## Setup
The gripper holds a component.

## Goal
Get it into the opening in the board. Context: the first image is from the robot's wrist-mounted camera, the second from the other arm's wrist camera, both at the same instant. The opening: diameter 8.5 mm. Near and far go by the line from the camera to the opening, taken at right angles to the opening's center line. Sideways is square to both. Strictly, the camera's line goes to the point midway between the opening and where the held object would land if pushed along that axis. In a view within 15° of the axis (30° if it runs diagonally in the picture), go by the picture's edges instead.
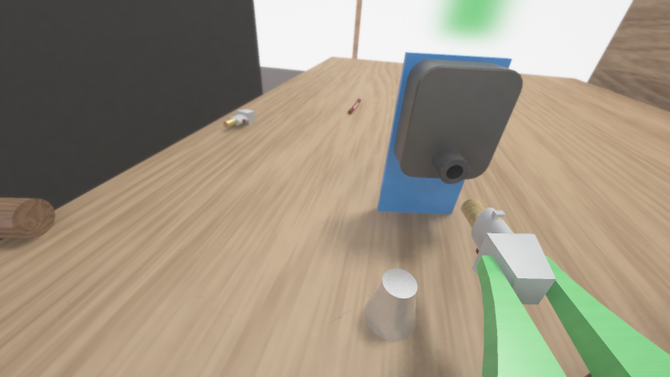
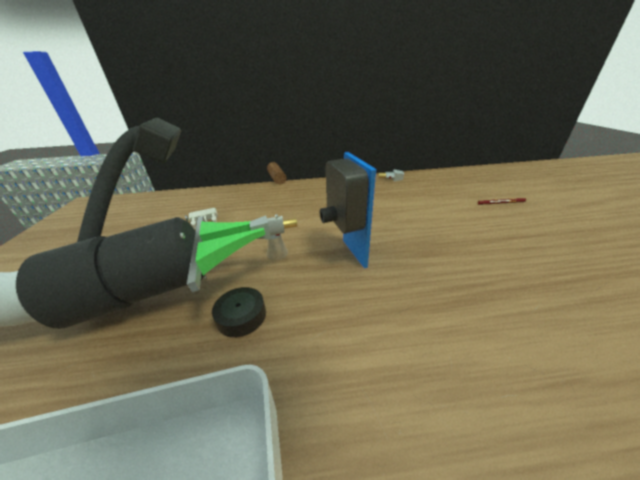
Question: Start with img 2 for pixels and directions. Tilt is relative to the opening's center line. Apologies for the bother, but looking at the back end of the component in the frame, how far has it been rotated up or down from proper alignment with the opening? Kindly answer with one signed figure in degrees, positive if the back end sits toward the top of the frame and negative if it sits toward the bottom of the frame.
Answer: +2°
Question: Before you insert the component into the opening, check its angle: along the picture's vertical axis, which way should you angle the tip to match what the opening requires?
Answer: Up
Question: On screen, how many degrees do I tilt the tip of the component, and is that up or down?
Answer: 2°, up
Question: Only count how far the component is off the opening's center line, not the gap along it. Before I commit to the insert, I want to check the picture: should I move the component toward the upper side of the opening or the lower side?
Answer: Move it toward the upper side in the picture.
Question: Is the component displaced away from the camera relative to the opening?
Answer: Yes
